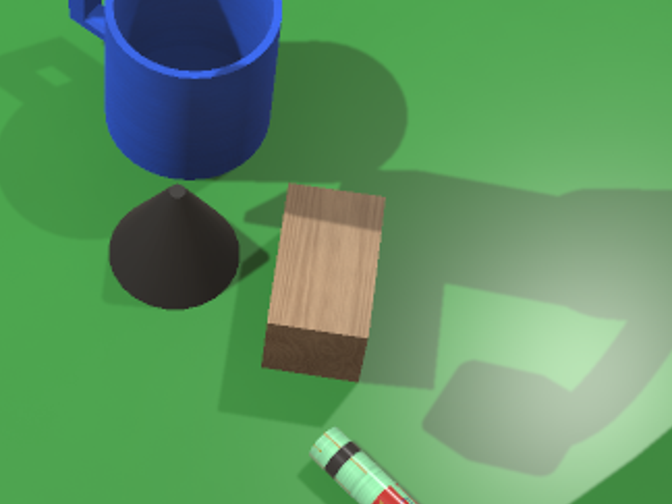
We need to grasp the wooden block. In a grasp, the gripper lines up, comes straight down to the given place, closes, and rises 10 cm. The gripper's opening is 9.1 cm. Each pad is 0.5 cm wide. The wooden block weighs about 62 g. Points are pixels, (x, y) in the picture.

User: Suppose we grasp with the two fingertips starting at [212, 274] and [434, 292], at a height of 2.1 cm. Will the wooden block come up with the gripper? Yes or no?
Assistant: Yes
